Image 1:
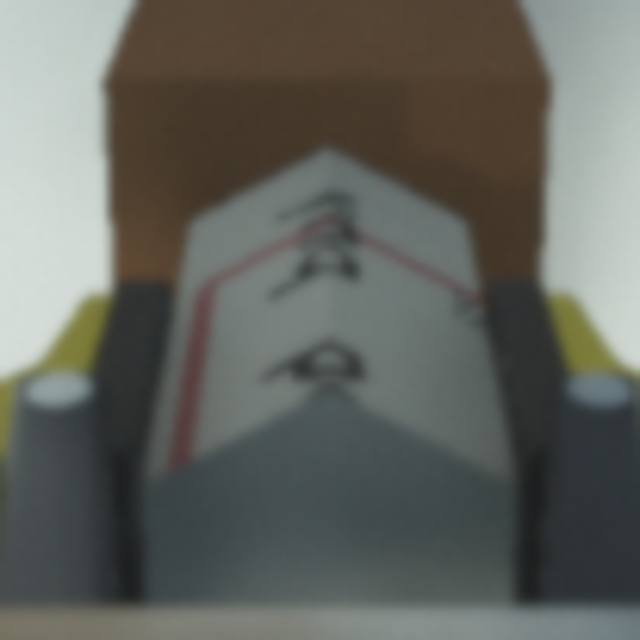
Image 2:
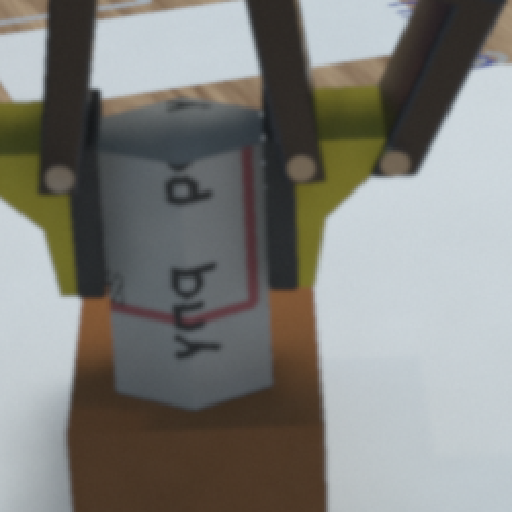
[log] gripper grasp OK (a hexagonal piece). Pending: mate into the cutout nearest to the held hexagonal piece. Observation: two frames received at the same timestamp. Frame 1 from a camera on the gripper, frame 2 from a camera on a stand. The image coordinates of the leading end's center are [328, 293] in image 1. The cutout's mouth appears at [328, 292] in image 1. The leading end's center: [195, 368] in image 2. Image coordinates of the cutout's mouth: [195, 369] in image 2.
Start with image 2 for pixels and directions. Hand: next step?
It's lined up and straight, so push it straight in.

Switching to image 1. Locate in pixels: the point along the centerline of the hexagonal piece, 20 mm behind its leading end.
[329, 400]

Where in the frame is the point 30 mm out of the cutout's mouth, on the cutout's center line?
[328, 464]

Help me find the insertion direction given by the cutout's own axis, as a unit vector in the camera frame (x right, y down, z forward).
[0.00, -0.31, 0.95]

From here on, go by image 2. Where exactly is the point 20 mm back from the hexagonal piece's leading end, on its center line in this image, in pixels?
[188, 263]

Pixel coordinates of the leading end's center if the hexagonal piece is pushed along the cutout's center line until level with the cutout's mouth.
[195, 369]

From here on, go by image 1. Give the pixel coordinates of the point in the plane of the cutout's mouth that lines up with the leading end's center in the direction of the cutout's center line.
[328, 292]
